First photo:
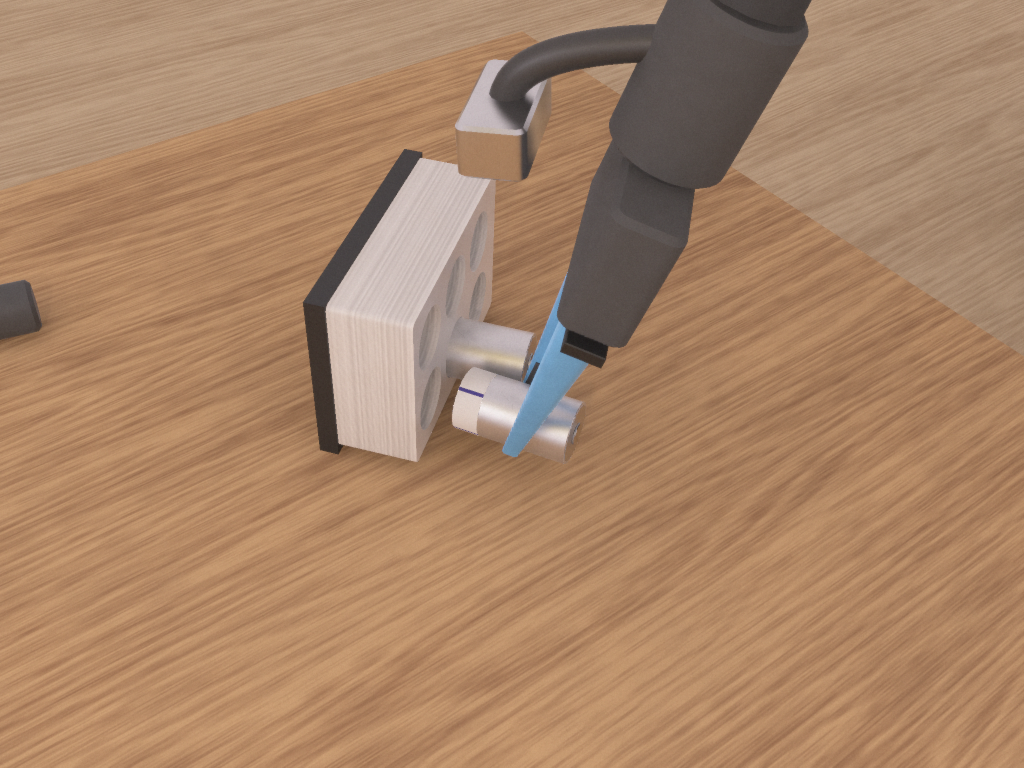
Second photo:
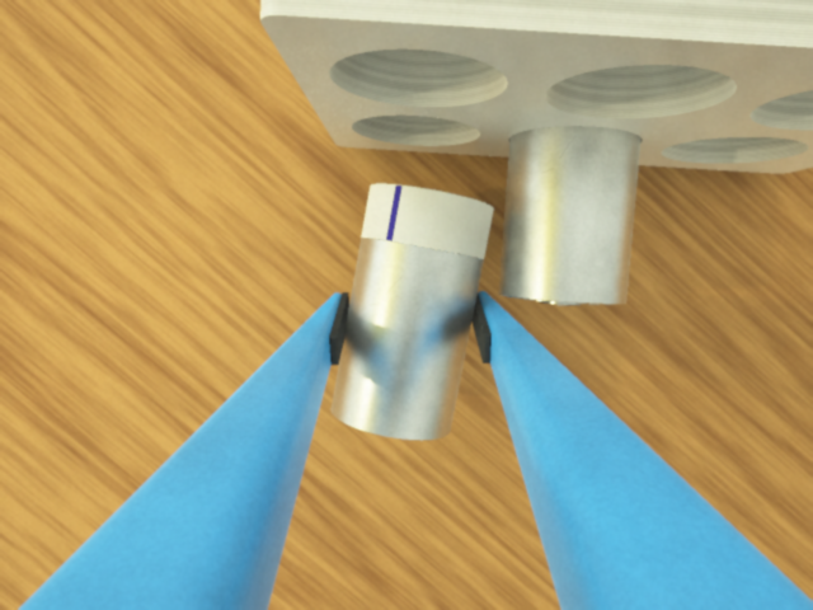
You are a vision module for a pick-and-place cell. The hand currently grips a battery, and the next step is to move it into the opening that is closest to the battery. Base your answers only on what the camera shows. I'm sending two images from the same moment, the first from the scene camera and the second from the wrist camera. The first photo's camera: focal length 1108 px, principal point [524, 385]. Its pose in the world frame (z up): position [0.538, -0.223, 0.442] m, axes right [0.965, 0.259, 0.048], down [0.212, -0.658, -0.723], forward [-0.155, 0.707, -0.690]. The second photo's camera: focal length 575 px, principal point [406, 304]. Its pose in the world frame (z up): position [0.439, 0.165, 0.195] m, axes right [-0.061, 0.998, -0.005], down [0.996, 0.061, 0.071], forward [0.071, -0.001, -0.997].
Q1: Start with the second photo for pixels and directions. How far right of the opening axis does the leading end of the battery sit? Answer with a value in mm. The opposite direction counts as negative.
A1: +5.3
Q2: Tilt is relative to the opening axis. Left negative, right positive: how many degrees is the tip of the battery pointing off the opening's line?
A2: 7°
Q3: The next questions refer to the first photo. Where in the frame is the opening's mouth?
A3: [430, 398]
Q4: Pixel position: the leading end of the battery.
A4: [464, 397]
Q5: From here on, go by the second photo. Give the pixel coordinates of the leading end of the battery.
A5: [431, 196]
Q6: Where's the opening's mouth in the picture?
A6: [415, 132]
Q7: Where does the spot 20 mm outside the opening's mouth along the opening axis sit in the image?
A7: [411, 208]
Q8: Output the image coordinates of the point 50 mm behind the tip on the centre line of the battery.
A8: [397, 380]
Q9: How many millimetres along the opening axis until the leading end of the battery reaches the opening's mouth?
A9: 16.6 mm
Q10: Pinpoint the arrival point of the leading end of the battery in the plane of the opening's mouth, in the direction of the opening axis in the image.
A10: [436, 132]
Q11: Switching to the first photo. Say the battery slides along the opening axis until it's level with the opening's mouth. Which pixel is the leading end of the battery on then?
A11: [434, 390]
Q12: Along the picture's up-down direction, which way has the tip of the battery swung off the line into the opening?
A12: Upward
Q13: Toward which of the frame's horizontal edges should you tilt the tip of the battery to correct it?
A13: Toward the bottom edge
